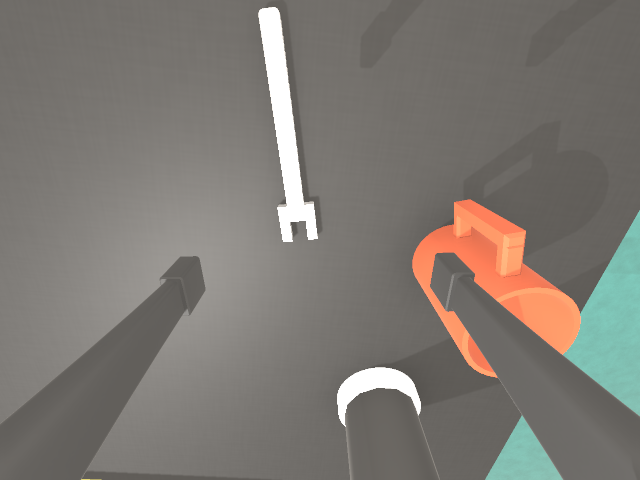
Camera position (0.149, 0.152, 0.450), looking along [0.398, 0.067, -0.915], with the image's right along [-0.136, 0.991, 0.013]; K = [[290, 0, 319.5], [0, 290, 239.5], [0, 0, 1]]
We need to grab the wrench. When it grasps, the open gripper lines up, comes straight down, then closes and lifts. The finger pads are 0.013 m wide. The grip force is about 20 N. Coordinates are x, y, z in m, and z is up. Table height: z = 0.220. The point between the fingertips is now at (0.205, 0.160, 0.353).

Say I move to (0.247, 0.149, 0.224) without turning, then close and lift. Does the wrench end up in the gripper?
Yes.

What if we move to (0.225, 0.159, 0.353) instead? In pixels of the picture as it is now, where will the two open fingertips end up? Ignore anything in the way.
(201, 316) and (415, 313)

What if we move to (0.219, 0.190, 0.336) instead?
(281, 289) and (471, 286)

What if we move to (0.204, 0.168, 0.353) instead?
(223, 275) and (450, 271)

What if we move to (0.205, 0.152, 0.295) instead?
(224, 219) and (379, 217)
